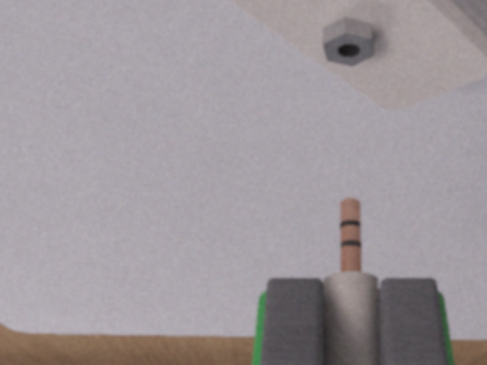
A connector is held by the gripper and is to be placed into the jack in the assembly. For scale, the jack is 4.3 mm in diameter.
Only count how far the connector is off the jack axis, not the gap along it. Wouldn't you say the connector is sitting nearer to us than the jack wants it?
Yes
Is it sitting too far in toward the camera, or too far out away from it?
Too far in toward the camera
